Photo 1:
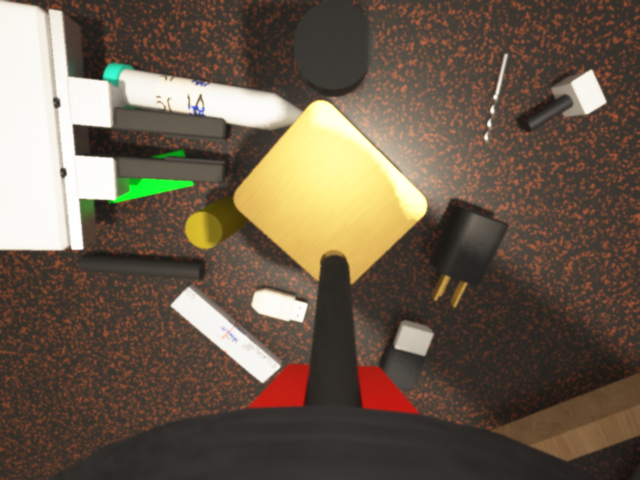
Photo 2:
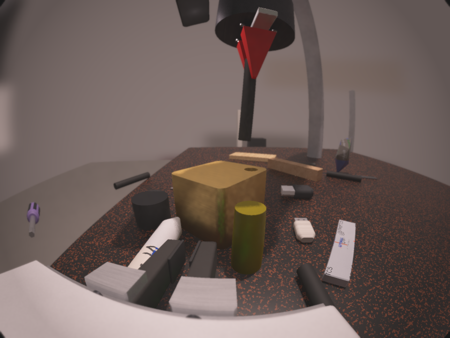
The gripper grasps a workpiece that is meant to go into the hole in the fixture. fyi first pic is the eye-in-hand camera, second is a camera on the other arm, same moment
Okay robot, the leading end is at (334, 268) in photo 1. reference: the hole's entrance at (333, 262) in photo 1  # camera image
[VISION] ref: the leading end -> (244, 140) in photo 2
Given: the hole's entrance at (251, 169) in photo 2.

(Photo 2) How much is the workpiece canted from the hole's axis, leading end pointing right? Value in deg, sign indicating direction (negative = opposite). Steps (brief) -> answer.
Leading end at (244, 140)
50 mm back along its center line: (249, 89)
If it were straight, that would be at (244, 89)
The difference has a component of 4.5 px right
At about 1.05 px/mm, that's 4.5 / 1.05 = 4.3 mm
Its back end leans asin(4.3 / 50) = 5° that way, so its leading end points left
=> -5
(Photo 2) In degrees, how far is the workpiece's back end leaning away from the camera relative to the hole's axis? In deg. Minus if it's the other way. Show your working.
If it were straight, the workpiece would be seen about 85° from end-on
It's seen about 86° from end-on
Its back end leans 86 - 85 = 1° away from the camera, so its leading end points toward the camera
=> 1
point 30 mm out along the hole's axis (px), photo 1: (332, 285)
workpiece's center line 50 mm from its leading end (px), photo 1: (333, 340)
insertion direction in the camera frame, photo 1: [0.05, -0.25, 0.97]
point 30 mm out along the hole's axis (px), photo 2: (251, 139)
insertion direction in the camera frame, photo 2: [0.00, 0.97, 0.25]
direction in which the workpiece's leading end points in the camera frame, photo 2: [-0.08, 0.97, 0.24]
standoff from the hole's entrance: 28.8 mm
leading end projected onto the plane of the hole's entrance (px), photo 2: (243, 169)
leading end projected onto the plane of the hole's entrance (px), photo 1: (335, 249)
